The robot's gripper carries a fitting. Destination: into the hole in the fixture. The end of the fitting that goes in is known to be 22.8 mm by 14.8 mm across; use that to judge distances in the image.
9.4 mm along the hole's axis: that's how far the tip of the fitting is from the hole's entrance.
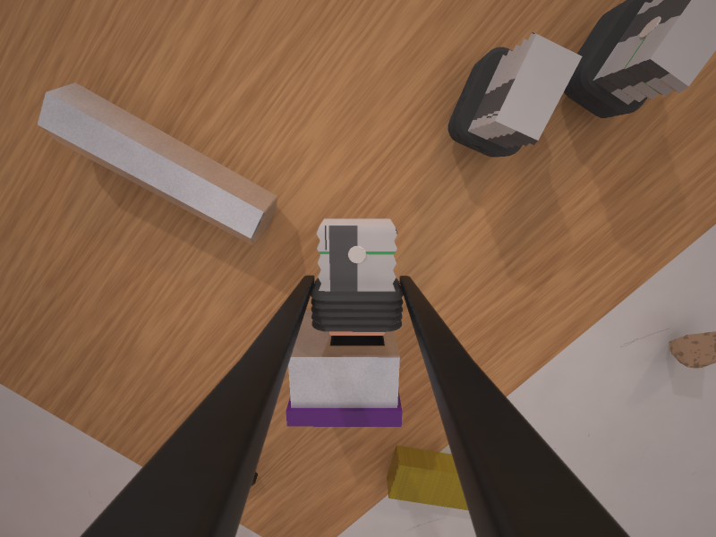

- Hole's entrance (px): (357, 336)
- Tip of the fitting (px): (356, 327)
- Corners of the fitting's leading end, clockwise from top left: (333, 320), (380, 320), (383, 335), (330, 335)
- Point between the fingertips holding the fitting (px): (357, 279)
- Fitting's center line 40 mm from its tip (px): (357, 236)
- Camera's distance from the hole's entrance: 15.7 cm
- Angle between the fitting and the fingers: 92°
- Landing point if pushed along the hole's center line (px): (356, 347)

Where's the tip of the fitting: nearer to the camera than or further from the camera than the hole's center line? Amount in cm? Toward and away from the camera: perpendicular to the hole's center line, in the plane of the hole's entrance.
Nearer, 0.92 cm

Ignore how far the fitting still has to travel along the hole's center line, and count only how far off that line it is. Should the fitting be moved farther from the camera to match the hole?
Yes

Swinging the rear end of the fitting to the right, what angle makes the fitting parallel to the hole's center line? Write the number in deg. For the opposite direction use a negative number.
0

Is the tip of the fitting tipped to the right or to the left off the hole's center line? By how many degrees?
0°
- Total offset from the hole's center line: 0.92 cm
